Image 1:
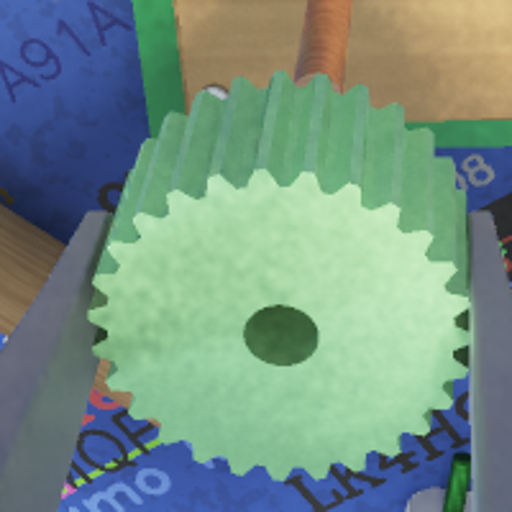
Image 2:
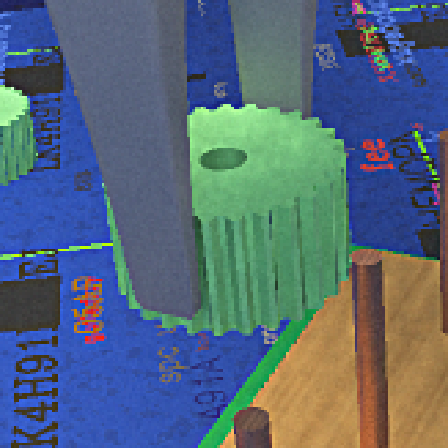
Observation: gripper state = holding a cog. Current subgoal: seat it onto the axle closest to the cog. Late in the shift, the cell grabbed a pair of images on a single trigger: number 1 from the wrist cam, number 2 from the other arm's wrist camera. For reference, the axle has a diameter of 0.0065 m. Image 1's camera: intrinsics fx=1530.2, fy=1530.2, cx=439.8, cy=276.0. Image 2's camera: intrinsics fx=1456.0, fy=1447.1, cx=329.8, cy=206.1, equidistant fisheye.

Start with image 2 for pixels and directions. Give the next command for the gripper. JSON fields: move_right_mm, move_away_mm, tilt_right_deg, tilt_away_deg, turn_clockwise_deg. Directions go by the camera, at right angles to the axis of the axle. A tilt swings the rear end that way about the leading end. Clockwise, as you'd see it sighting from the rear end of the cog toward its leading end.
{"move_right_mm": 0.2, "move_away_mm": -0.1, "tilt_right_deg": 0, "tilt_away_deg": 0, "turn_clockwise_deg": 0}
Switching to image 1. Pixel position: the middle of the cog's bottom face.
(297, 226)
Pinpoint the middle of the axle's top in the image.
(316, 96)
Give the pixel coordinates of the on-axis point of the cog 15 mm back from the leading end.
(286, 304)
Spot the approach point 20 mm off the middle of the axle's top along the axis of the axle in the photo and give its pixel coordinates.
(305, 174)
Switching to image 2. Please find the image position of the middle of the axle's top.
(251, 418)
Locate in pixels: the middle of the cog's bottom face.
(234, 267)
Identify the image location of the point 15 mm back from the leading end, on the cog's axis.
(226, 189)
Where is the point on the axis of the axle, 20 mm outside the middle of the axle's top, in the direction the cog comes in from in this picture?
(241, 326)
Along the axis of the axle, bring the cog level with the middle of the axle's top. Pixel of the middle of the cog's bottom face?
(250, 418)
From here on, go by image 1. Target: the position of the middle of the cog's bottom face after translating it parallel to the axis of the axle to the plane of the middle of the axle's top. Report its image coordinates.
(316, 95)
